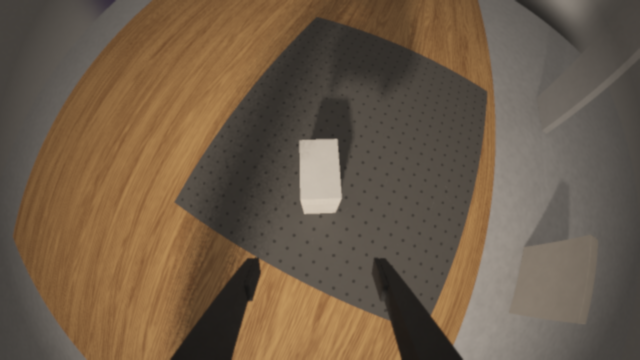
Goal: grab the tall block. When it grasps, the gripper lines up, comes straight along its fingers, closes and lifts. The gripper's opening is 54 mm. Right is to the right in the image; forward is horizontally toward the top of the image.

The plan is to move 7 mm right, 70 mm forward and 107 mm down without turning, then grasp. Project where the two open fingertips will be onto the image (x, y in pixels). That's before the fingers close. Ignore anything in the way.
(295, 188) and (351, 188)

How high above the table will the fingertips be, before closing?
42 mm

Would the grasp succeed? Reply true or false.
true

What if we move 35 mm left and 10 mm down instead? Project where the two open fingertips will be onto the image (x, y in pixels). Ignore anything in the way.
(204, 259) and (300, 265)

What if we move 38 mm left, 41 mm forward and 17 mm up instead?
(183, 173) and (291, 172)
